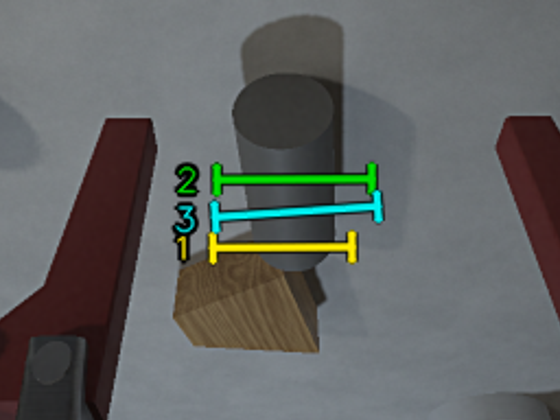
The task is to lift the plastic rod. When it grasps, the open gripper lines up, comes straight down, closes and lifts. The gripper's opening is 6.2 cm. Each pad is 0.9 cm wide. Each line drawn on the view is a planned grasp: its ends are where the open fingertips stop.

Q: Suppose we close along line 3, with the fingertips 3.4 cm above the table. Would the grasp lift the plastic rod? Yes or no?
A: No
